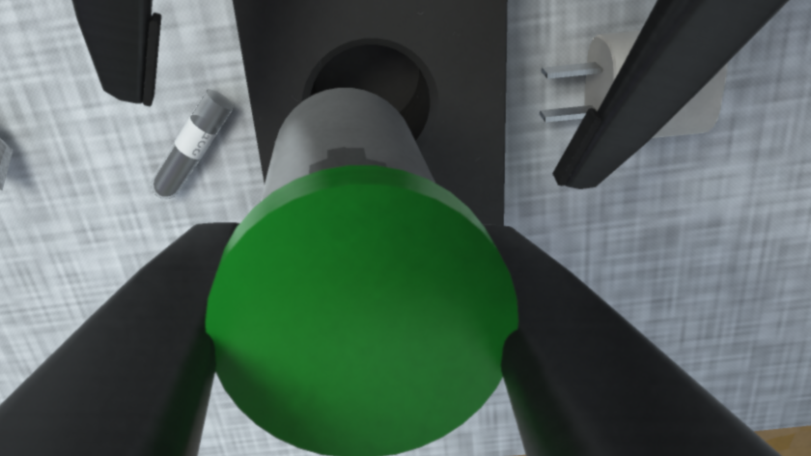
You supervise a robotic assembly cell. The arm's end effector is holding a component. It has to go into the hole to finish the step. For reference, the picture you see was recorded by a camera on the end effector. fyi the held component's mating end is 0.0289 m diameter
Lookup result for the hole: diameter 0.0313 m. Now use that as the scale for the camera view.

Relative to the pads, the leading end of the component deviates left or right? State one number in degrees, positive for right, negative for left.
-1
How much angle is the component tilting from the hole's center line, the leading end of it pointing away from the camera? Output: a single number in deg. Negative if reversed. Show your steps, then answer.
If it were straight, the component would be seen about 22° from end-on
It's seen about 15° from end-on
Its tail end leans 22 - 15 = 7° towards the camera, so its leading end points away from the camera
=> 7
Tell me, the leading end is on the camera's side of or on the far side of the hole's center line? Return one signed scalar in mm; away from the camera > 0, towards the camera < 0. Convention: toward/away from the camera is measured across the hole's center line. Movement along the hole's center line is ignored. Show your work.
Leading end at (344, 158), hole at (369, 108)
Gap along the axis ≈ 39.8 mm
Pushed straight in, it lands at (344, 99)
Its miss has a component of 11.1 px towards the camera
Scale that way ≈ 3.83 px/mm
Offset = 11.1 / 3.83 = 2.9 mm
=> -2.9
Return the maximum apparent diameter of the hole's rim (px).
122
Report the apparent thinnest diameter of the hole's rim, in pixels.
118
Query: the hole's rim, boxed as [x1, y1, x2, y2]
[309, 46, 430, 165]
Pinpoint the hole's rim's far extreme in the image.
(372, 165)
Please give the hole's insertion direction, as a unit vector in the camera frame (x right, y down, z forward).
[0.01, -0.51, 0.86]
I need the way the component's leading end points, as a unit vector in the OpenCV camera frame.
[-0.01, -0.41, 0.91]
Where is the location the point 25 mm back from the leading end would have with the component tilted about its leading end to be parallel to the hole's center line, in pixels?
(344, 212)
